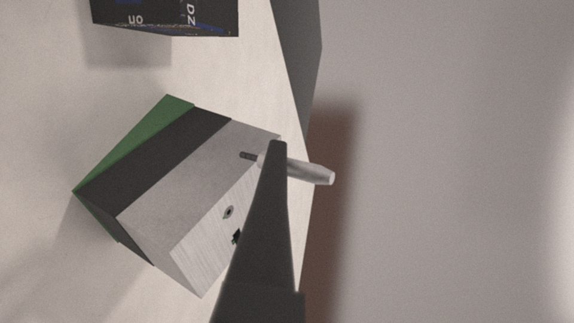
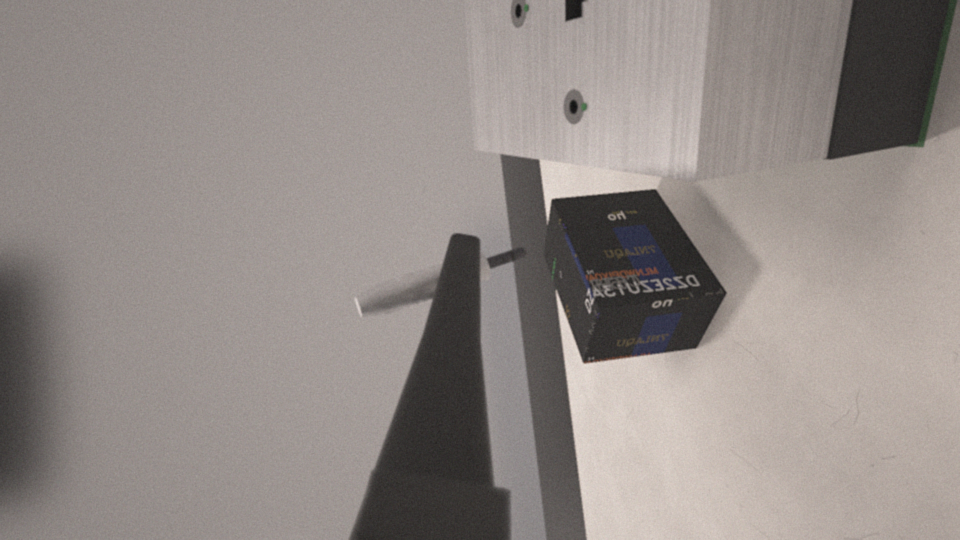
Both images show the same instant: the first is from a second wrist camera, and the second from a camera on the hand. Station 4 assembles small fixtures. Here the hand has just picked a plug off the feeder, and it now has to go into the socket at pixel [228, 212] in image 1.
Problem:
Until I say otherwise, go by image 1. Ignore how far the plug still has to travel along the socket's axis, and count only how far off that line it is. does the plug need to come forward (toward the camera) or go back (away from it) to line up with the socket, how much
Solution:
back, 29.2 mm

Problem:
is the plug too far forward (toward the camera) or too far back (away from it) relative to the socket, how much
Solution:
too far forward, 29.2 mm

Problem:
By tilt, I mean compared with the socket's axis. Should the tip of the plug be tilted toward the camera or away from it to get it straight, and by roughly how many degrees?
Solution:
Toward the camera, 5°

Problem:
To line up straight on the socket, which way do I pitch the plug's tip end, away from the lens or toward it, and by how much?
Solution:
Toward the lens, 5°

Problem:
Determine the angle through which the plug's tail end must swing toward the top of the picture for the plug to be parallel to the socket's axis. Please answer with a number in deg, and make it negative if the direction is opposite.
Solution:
-5

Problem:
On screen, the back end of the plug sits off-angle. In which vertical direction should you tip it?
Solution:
Down

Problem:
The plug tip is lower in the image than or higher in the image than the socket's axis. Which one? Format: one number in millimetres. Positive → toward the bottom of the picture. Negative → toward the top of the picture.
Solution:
-32.1

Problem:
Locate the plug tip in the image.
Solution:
[240, 154]

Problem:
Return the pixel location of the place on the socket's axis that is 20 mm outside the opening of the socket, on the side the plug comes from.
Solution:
[255, 225]

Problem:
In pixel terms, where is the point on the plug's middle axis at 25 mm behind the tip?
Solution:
[280, 164]

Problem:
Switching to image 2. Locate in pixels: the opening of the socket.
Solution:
[573, 107]

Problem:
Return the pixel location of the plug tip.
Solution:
[523, 251]

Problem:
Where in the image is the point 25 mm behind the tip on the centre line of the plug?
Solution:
[449, 276]

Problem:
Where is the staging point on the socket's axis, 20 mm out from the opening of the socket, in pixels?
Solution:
[508, 112]

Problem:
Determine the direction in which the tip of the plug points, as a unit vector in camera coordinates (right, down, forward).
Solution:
[0.89, -0.30, 0.35]

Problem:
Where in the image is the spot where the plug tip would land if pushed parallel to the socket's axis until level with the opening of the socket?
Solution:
[549, 246]

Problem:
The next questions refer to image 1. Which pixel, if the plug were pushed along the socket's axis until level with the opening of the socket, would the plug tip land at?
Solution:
[226, 148]
